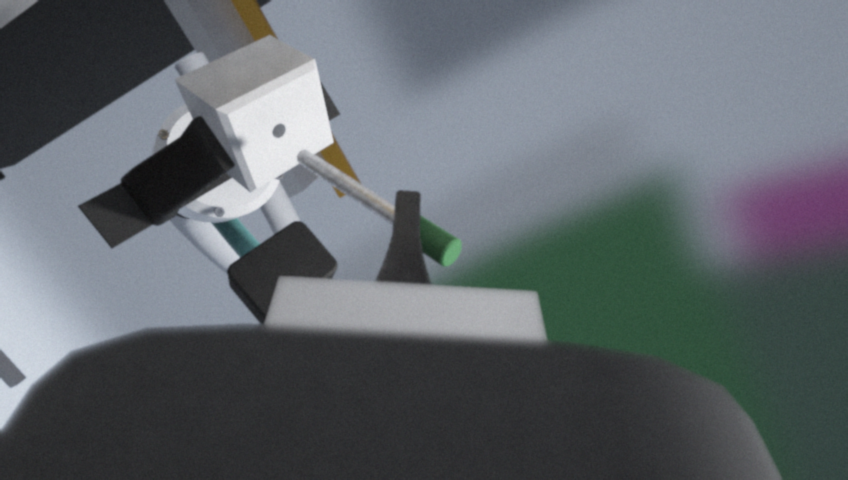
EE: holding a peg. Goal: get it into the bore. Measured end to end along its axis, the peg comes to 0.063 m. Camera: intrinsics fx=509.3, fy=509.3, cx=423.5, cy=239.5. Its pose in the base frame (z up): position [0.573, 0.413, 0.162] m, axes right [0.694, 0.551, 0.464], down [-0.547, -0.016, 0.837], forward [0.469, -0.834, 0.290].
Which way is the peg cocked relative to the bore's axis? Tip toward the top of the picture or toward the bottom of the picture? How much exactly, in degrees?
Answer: Down, 1°
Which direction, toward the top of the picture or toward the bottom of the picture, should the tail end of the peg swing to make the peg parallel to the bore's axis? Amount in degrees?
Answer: Down, 1°
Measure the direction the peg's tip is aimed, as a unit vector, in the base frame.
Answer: [-0.01, -0.81, -0.58]
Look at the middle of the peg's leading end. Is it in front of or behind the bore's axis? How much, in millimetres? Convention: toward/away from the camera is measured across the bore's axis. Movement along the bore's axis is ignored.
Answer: In front, 2.0 mm
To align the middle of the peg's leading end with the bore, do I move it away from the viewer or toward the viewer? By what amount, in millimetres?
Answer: Away, 2.0 mm
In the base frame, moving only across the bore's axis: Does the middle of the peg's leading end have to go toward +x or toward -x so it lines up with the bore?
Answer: +x
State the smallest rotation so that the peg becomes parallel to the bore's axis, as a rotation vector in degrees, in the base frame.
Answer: [2, 0, 0]
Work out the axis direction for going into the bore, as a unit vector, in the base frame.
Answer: [0.00, -0.79, -0.61]
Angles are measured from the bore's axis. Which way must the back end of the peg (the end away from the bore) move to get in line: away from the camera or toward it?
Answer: Away from the camera
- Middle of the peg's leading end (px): [302, 156]
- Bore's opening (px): [279, 130]
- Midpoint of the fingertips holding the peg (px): [406, 215]
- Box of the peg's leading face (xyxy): [295, 148, 308, 163]
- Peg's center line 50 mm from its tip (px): [415, 229]
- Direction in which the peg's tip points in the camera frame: [-0.72, -0.47, 0.50]
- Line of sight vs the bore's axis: 42°
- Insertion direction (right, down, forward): [-0.72, -0.50, 0.48]
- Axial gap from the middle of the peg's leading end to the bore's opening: 17.1 mm
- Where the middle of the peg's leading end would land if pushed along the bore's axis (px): [271, 134]
